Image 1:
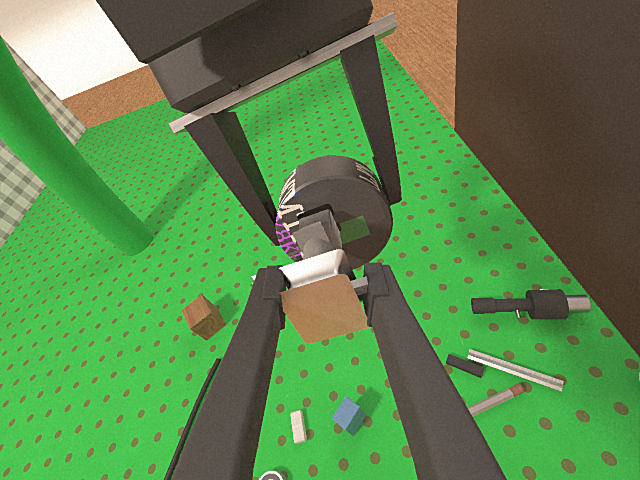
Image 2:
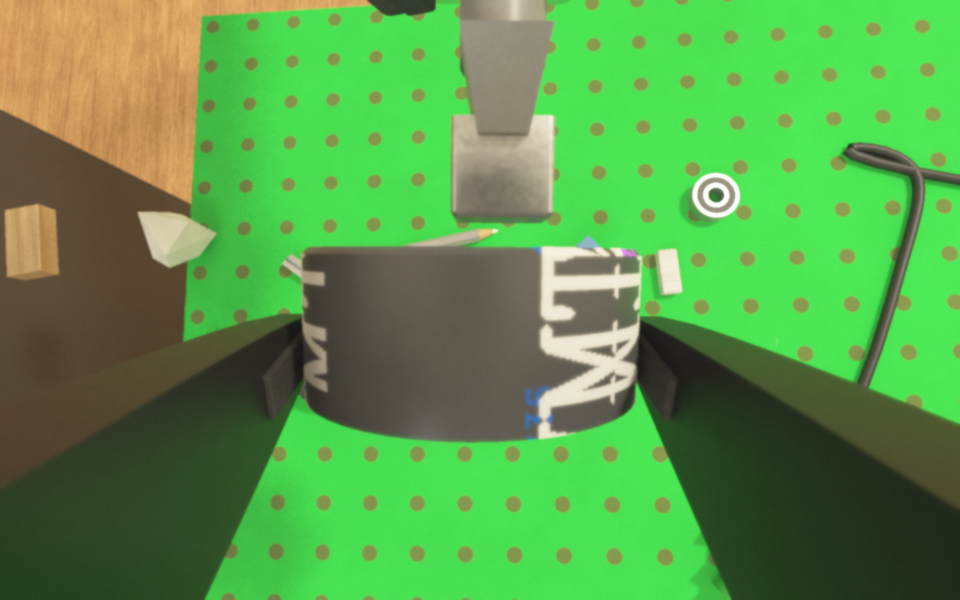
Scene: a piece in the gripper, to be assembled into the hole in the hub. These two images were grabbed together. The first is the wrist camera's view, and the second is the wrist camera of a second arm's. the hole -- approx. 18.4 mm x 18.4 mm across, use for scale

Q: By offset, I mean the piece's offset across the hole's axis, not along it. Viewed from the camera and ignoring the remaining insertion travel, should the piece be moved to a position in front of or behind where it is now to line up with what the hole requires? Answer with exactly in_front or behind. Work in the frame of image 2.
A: behind
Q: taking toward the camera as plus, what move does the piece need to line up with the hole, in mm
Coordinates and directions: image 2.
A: -1.3 mm
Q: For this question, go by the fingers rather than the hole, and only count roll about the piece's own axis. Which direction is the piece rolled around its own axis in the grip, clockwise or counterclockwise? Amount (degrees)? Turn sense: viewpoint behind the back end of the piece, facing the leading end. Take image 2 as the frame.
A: 20.8° counterclockwise
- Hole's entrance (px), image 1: [319, 223]
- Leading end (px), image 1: [319, 226]
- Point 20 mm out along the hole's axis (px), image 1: [320, 247]
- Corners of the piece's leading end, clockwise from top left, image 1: [299, 219], [328, 208], [339, 232], [311, 242]
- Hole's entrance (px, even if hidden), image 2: [502, 248]
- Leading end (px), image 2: [500, 220]
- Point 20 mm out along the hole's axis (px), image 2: [504, 130]
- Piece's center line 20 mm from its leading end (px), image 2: [501, 99]
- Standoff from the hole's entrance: 4.8 mm
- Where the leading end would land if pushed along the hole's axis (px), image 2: [500, 248]
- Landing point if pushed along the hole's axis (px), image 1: [319, 221]
